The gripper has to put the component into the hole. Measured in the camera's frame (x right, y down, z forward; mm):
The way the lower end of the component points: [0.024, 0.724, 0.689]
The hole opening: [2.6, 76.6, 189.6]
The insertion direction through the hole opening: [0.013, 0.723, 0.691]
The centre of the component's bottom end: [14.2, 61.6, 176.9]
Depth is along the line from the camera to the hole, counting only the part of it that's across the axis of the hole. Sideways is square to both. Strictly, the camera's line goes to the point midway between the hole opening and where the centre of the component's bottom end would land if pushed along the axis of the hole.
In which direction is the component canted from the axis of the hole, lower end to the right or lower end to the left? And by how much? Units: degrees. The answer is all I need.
1 deg right

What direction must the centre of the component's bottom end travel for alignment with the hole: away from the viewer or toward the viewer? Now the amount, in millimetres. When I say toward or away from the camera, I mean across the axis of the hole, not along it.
2.1 mm toward

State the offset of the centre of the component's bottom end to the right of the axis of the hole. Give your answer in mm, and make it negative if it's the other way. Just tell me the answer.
11.8
